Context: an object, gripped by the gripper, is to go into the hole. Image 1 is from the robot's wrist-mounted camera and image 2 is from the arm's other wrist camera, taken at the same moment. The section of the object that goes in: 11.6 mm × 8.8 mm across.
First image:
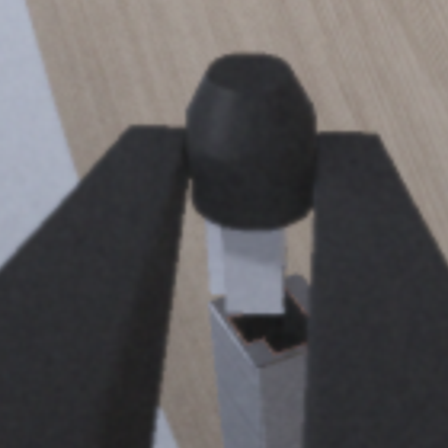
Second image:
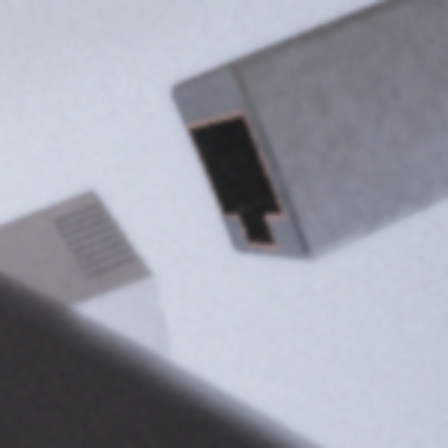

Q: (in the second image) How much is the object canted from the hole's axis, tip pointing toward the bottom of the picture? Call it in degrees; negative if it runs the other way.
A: 2

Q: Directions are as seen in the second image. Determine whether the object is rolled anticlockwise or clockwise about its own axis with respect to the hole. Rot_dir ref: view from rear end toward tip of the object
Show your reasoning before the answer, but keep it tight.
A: Across its tip, its midline runs from (120, 214) to (145, 317)
Matched to the hole, that would run from (111, 205) to (155, 328)
So it's rolled about 30° clockwise
Answer: Clockwise

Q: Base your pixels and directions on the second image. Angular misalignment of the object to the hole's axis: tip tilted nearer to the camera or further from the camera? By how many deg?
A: 3° nearer

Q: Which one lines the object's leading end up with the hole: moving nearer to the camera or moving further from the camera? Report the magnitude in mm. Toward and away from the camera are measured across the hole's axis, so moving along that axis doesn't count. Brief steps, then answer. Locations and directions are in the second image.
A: The second image: tip at (133, 267), hole at (233, 168)
The first image: tip at (257, 285), hole at (278, 317)
Let g be the gap along the axis, d the offset away from the second image's camera, and s the offset downward in the second image
s ≈ 3.4 mm
In the second image it looks 9.1 mm out along the axis: 0.94 g + 0.35 d - 0.01 s = 9.1
In the first image it looks -2.3 mm across the axis (right is positive): -0.53 d - 0.85 s = -2.3
Solving: g = 10.1 mm, d = -1.1 mm
Answer: 1.1 mm further
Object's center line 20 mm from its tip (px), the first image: (252, 168)
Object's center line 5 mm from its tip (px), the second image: (67, 292)
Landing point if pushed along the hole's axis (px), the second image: (258, 212)
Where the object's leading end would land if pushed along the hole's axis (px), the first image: (260, 332)
